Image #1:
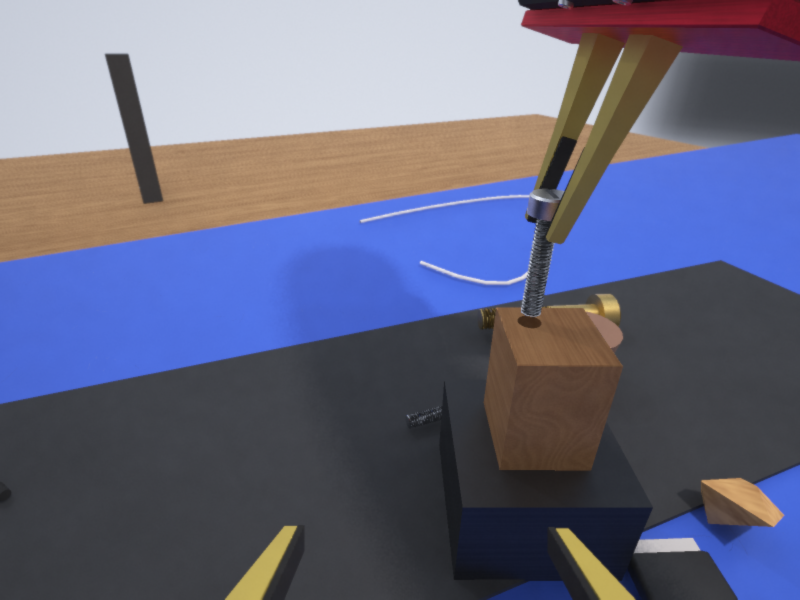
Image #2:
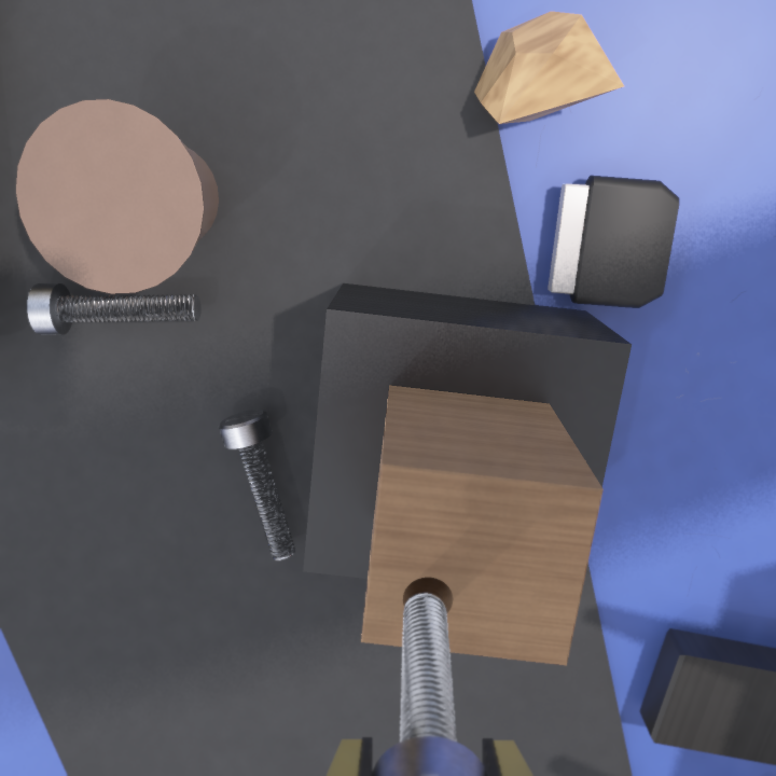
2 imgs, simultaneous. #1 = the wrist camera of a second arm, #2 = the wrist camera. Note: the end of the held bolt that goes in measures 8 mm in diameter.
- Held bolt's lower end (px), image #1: (530, 312)
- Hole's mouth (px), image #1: (529, 321)
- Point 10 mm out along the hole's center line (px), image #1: (533, 300)
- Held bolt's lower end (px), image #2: (425, 611)
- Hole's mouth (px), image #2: (427, 599)
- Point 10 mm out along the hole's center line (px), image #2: (429, 631)
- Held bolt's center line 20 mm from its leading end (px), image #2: (426, 682)
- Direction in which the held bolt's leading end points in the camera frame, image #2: [0.03, -0.26, 0.96]
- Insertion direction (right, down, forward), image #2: [0.03, -0.27, 0.96]
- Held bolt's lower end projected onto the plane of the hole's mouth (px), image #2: (424, 599)
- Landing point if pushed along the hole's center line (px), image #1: (529, 321)

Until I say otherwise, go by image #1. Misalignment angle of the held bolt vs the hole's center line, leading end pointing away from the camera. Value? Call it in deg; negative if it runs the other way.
-1

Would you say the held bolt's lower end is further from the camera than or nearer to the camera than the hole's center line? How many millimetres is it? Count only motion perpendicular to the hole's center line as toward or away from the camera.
0.6 mm further

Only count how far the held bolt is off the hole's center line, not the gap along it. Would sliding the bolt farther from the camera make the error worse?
Yes
